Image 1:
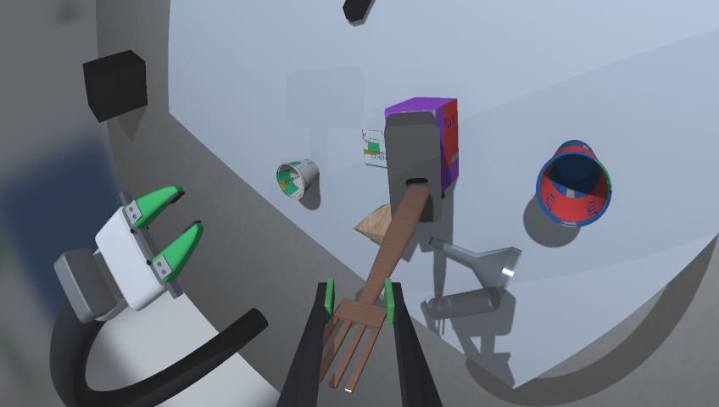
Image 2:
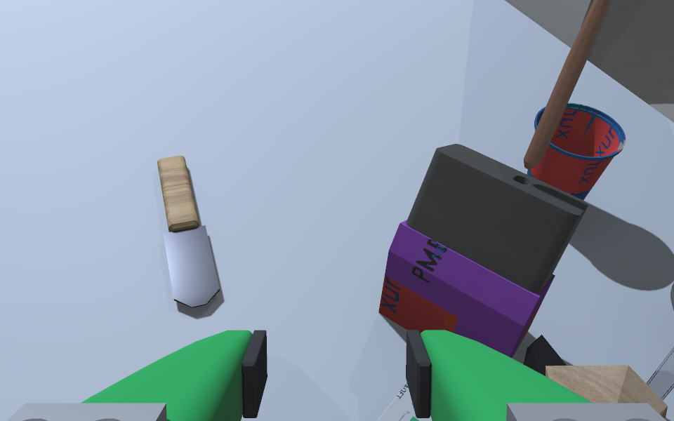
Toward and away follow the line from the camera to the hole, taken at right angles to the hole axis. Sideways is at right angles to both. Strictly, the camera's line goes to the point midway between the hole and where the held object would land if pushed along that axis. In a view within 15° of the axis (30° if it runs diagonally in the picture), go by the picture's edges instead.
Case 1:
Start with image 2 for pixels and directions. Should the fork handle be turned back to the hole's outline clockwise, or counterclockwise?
counterclockwise

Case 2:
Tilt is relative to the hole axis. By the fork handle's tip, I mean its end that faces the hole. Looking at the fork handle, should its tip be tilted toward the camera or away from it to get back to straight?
toward

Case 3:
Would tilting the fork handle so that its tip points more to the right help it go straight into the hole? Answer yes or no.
no

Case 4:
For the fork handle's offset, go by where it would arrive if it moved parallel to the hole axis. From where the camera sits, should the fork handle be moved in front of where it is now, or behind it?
in front

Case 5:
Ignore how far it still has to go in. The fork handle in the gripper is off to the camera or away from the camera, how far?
Away from the camera, 1.7 mm.
